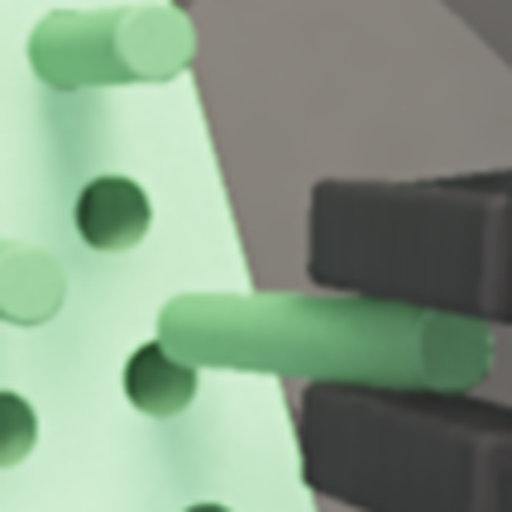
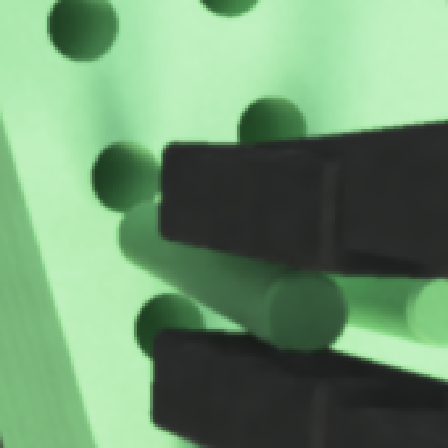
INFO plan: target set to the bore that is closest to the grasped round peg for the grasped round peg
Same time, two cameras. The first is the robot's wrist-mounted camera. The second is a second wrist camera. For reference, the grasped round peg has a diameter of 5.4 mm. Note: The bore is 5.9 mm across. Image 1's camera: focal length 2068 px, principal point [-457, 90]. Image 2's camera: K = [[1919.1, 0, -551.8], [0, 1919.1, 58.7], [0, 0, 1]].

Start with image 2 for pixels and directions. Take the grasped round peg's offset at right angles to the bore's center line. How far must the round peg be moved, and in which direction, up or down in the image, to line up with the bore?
4.1 mm up

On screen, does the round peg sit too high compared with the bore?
No

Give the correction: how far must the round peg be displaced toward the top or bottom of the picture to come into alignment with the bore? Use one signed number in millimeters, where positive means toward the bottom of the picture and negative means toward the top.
-4.1 mm

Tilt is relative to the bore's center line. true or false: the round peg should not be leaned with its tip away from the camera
true

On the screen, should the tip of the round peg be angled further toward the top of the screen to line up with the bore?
No

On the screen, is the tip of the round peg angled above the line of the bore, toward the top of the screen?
Yes
